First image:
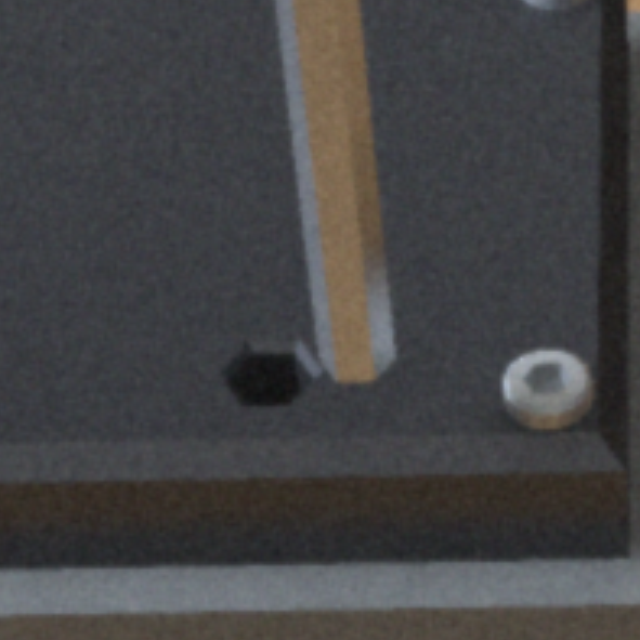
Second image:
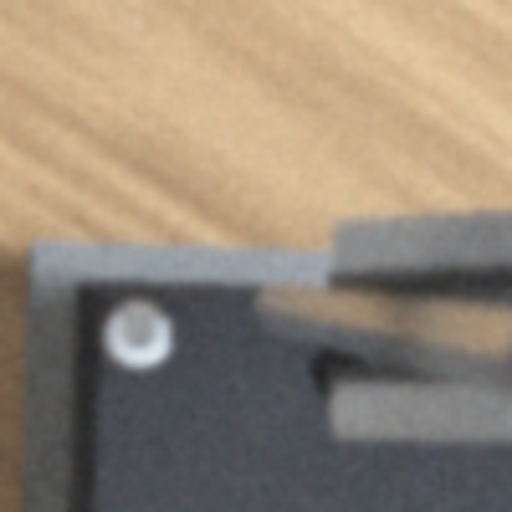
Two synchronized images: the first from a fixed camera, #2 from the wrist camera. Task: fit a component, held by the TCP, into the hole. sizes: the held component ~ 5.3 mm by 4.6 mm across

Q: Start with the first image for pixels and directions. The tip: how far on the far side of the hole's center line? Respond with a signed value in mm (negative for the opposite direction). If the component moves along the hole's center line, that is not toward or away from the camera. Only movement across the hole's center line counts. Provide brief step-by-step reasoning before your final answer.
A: Tip at x=357, y=362, hole at x=270, y=372
Gap along the axis ≈ 7.0 mm
Pushed straight in, it lands at x=366, y=430
Its miss has a component of 69.8 px toward the camera
Scale that way ≈ 10.12 px/mm
Offset = 69.8 / 10.12 = 6.9 mm
Answer: -6.9
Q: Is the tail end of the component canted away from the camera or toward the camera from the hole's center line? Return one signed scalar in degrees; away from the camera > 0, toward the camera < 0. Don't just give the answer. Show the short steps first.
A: Tip at x=357, y=362
20 mm back along its center line: x=332, y=138
If it were straight, that would be at x=332, y=151
The difference has a component of 13.9 px away from the camera
At about 10.36 px/mm, that's 13.9 / 10.36 = 1.3 mm
Its tail end leans asin(1.3 / 20) = 4° that way, so its tip points toward the camera
Answer: +4
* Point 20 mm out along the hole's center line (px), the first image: x=241, y=171
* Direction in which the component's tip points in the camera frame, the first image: [0.05, 0.71, 0.71]
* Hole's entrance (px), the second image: x=337, y=370
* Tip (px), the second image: x=279, y=306
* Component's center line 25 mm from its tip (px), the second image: x=332, y=316
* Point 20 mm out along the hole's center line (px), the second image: x=382, y=369
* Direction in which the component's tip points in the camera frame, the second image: [-0.17, -0.07, 0.98]
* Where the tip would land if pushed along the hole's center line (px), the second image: x=267, y=309
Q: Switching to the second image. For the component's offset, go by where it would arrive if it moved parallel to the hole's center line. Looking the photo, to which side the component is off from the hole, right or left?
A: Left
